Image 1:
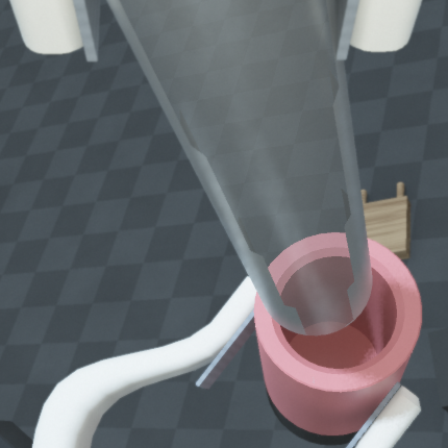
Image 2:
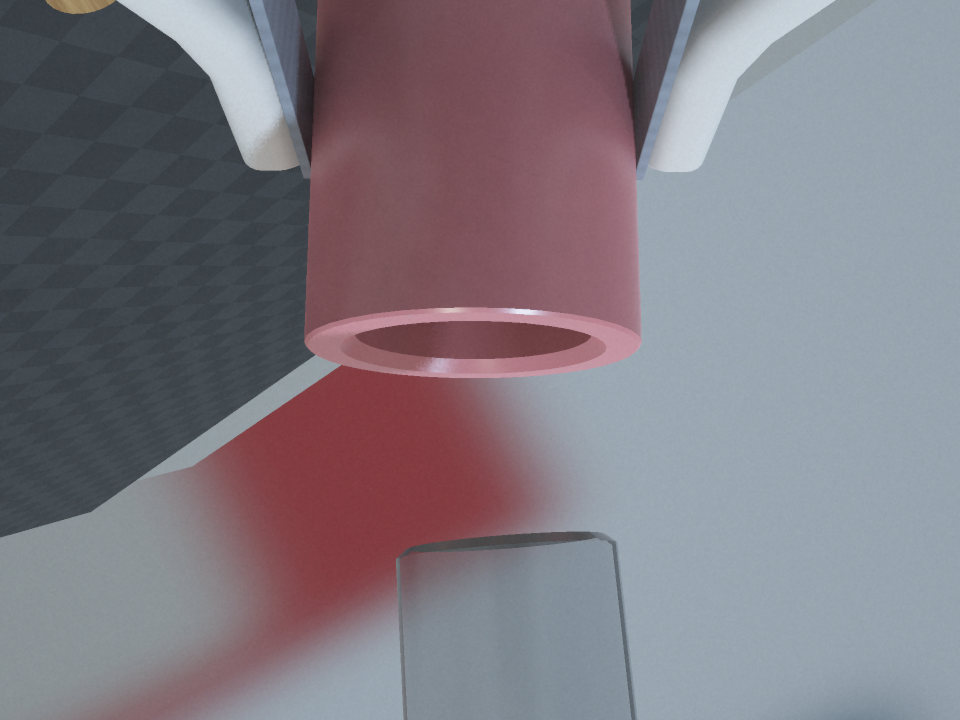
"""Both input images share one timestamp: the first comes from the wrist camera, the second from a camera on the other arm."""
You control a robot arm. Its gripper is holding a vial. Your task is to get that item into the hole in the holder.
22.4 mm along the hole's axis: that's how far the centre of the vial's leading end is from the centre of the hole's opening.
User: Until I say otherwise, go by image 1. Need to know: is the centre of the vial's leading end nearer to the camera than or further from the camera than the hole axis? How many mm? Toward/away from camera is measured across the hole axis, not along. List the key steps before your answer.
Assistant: Image 1: leading end at (315, 282), hole at (337, 309)
Image 2: leading end at (505, 542), hole at (473, 351)
Let g be the gap along the axis, d the offset away from image 1's camera, and s the offset to the right in image 1
s ≈ -5.4 mm
In image 1 it looks 5.2 mm out along the axis: 0.3 g + 0.95 d + 0.04 s = 5.2
In image 2 it looks 21.2 mm out along the axis: 0.98 g + 0.16 d + 0.11 s = 21.2
Solving: g = 22.5 mm, d = -1.4 mm
Final answer: nearer, 1.4 mm
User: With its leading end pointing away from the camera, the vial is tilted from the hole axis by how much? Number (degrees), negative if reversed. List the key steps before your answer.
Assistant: Leading end at (315, 282)
50 mm back along its center line: (286, 189)
If it were straight, that would be at (319, 184)
The difference has a component of 6.9 px nearer to the camera
At about 5.47 px/mm, that's 6.9 / 5.47 = 1.3 mm
Its rear end leans asin(1.3 / 50) = 1° that way, so its leading end points further from the camera
Final answer: 1
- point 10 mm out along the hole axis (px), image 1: (338, 296)
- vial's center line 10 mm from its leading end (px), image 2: (513, 637)
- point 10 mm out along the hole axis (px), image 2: (472, 434)
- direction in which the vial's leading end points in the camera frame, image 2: [-0.07, -0.96, 0.27]
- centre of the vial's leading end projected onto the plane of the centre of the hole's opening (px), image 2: (504, 344)
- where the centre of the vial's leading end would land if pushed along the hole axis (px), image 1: (314, 312)
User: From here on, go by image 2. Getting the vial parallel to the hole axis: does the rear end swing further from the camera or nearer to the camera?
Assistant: further
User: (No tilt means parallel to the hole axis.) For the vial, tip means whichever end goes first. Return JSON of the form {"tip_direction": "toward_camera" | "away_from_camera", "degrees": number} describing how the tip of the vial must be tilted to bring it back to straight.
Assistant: {"tip_direction": "toward_camera", "degrees": 5}
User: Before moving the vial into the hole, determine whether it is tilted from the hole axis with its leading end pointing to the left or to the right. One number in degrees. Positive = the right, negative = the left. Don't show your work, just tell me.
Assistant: -4
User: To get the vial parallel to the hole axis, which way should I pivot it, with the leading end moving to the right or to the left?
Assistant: right
